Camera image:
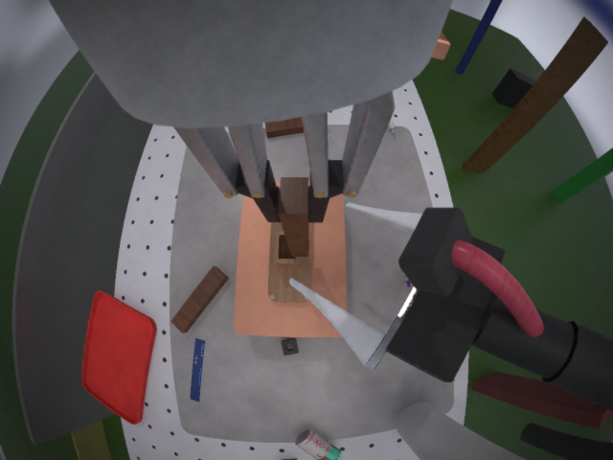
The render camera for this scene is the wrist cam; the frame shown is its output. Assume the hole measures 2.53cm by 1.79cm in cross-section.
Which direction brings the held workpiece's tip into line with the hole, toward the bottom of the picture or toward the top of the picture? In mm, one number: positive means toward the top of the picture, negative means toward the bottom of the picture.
-1.6

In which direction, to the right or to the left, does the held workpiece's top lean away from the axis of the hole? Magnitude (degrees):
1° left

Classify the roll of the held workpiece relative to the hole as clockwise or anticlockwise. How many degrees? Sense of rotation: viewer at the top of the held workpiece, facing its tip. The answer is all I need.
0°

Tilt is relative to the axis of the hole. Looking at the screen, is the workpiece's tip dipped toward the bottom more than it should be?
Yes

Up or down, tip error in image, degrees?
Down 2°
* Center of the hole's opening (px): (287, 246)
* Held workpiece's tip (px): (300, 244)
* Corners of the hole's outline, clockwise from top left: (279, 234), (296, 235), (295, 258), (278, 258)
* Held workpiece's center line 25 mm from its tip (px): (299, 237)
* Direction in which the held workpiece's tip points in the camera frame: [0.00, 0.35, 0.94]
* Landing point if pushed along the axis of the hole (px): (300, 245)
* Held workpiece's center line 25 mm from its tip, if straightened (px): (300, 238)
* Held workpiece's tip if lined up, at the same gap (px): (286, 246)
